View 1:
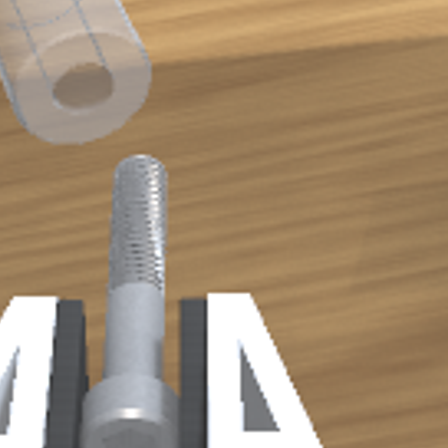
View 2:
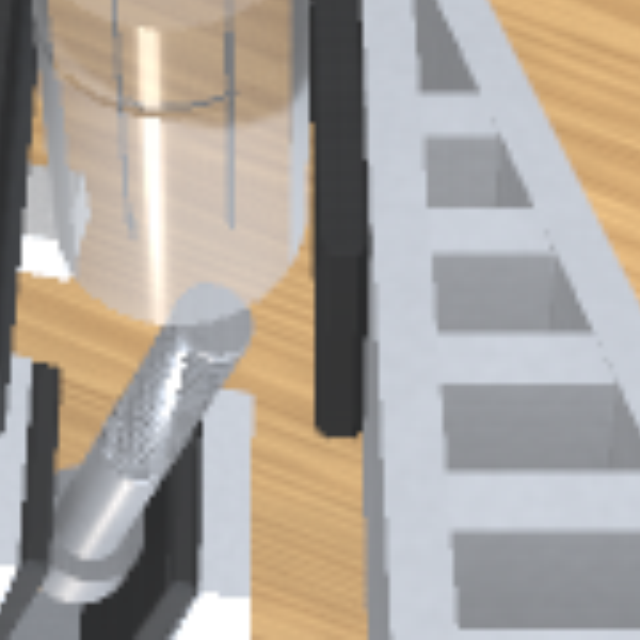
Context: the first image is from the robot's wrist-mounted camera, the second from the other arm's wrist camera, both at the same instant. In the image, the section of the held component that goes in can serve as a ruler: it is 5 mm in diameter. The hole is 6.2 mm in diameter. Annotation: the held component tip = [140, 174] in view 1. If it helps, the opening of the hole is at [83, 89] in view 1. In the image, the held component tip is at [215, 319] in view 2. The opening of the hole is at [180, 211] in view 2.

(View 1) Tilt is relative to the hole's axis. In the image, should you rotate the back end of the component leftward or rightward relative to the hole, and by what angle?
Rightward, 17°
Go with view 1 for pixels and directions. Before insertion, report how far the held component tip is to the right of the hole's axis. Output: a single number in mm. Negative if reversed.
1.5
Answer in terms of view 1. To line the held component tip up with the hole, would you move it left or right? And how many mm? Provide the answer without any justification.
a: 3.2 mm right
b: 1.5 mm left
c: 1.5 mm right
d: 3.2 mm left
b
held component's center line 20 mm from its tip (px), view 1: [134, 334]
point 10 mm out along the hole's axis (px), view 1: [111, 151]
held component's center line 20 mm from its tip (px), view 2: [122, 469]
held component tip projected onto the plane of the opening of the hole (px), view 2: [212, 201]
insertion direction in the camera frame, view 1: [-0.35, -0.53, 0.77]
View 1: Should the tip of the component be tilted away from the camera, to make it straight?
No
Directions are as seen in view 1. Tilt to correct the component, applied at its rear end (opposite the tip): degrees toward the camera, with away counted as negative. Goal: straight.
-6°
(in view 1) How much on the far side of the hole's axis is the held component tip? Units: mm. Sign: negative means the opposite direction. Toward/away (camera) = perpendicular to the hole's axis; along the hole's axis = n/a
1.1
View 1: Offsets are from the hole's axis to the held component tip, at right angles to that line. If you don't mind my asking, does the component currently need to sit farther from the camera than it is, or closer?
closer
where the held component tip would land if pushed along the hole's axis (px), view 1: [101, 90]
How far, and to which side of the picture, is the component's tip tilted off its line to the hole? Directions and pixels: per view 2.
18° to the right
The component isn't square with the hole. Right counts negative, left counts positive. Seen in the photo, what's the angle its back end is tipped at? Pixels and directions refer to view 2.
18°
